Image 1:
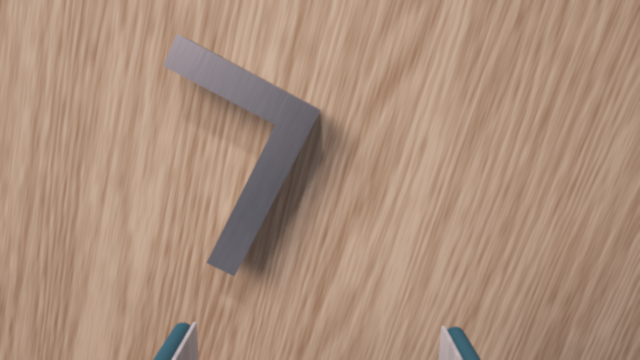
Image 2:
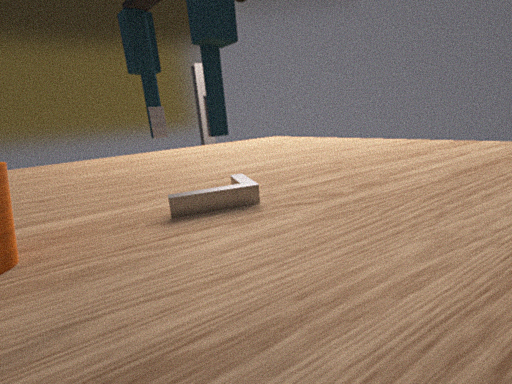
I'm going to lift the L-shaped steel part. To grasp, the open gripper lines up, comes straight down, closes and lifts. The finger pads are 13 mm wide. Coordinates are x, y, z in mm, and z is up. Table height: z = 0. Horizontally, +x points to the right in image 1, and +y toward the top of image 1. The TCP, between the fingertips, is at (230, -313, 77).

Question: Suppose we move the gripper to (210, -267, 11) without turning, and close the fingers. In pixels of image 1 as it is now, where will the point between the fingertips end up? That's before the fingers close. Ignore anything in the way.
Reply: (278, 173)

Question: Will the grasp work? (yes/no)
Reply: yes
